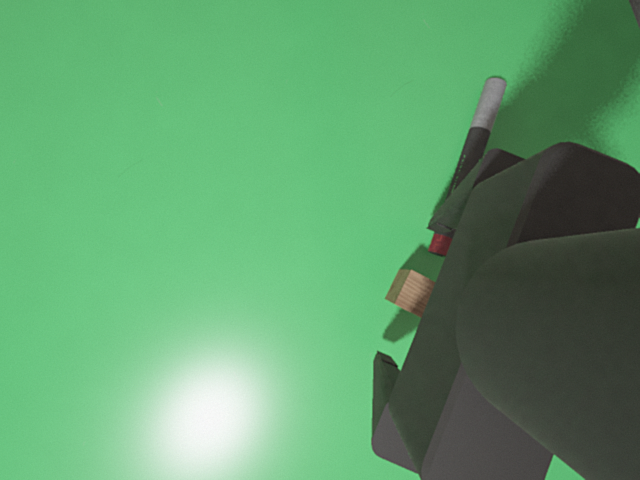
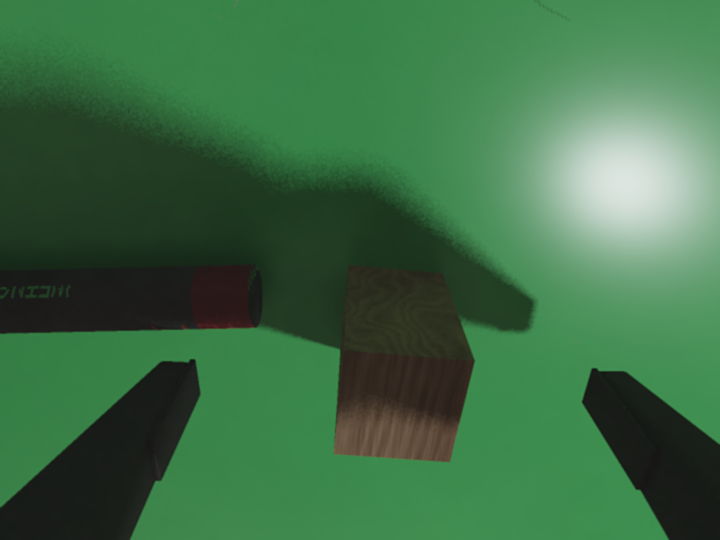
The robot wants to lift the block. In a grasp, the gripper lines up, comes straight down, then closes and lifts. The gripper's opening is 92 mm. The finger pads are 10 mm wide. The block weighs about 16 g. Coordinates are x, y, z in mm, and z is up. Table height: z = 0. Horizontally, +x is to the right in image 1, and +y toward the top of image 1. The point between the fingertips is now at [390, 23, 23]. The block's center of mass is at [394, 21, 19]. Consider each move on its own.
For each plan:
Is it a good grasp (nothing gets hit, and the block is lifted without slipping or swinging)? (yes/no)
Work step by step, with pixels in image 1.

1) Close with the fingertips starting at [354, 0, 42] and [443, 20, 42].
Open fingertips: [360, 328] and [498, 297]
Their height above the table: 42 mm
Way in: clear.
Between the pads: nothing. They close 3 mm short of it.
Answer: no

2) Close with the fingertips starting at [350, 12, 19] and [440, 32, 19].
Open fingertips: [351, 306] and [476, 278]
Their height above the table: 19 mm
Way in: clear.
The fingers overlap it by 20 mm from their tips.
Width at the pads: 36 mm
Once gripped, the pads press on it head-on.
Weight: about 16 g
Center of mass: [413, 294], 1 mm horizontally from the middle of where it's gripped
The pads can hold that.
Answer: yes

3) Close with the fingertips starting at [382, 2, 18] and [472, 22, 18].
Open fingertips: [397, 320] and [522, 291]
Their height above the table: 18 mm
Way in: clear.
The fingers overlap it by 21 mm from their tips.
They only catch its edge, so the first finger pushes it aside.
Answer: no

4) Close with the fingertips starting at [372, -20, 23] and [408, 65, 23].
Open fingertips: [383, 352] and [432, 231]
Their height above the table: 23 mm
Way in: clear.
The fingers overlap it by 15 mm from their tips.
Width at the pads: 25 mm
Once gripped, the pads press on it head-on.
Weight: about 16 g
Center of mass: [413, 294], 5 mm horizontally from the middle of where it's gripped
The pads can hold that.
Answer: yes

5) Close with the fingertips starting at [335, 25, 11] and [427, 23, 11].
Open fingertips: [330, 287] and [455, 290]
Their height above the table: 11 mm
Way in: clear.
The fingers overlap it by 27 mm from their tips.
Width at the pads: 29 mm
Once gripped, the pads press on it about 5° from head-on.
Weight: about 16 g
Center of mass: [413, 294], 4 mm horizontally from the middle of where it's gripped
The pads can hold that.
Answer: yes
